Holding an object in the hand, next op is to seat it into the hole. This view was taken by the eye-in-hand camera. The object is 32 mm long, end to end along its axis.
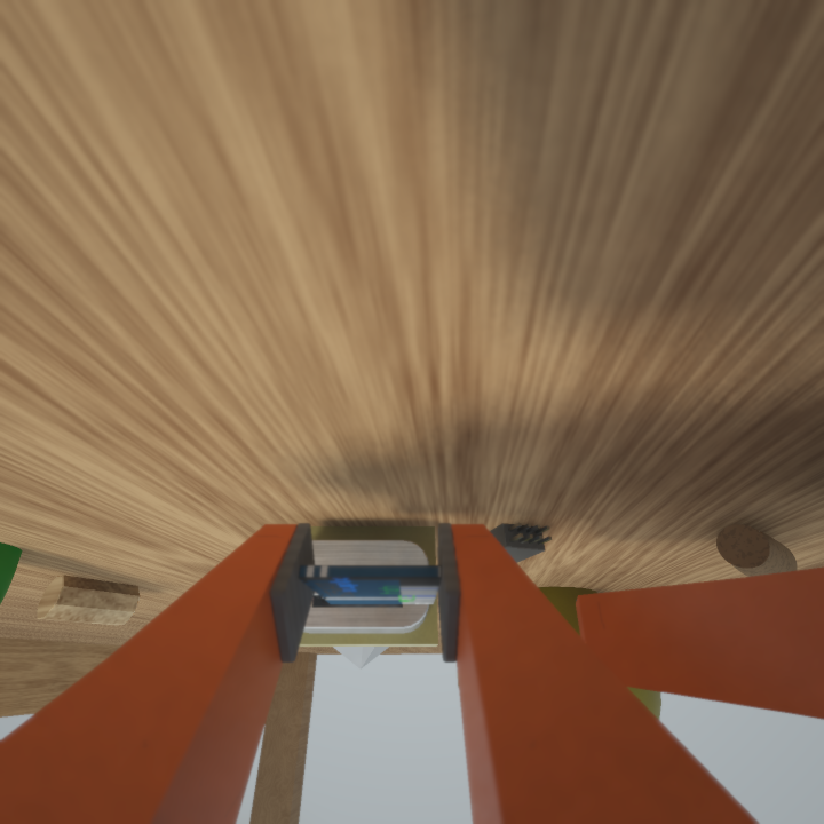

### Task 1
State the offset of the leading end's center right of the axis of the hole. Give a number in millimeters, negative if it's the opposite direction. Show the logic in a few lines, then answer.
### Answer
Leading end at [382, 599], hole at [357, 601]
Gap along the axis ≈ 19.0 mm
Pushed straight in, it lands at [386, 609]
Its miss has a component of 28.8 px right
Scale that way ≈ 3.62 px/mm
Offset = 28.8 / 3.62 = 8.0 mm
Final answer: 8.0
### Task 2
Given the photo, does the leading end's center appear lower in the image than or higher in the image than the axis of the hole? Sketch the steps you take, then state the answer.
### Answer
Leading end at [382, 599], hole at [357, 601]
Gap along the axis ≈ 19.0 mm
Pushed straight in, it lands at [386, 609]
Its miss has a component of 8.4 px down in the image
Scale that way ≈ 3.99 px/mm
Offset = 8.4 / 3.99 = 2.1 mm
Final answer: lower
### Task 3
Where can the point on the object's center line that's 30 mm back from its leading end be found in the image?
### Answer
[371, 573]
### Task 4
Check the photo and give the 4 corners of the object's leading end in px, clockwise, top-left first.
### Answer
[331, 594], [432, 594], [433, 604], [330, 604]
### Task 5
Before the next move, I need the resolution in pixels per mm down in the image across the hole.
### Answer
4.0
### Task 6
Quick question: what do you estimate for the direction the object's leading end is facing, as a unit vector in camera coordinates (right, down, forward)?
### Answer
[0.00, 0.54, 0.84]
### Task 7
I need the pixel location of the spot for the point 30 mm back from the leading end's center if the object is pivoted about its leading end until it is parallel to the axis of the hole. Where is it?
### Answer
[371, 573]
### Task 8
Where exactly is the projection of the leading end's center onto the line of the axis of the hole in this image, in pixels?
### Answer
[348, 589]
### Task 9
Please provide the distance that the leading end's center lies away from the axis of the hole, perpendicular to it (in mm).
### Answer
8.2 mm
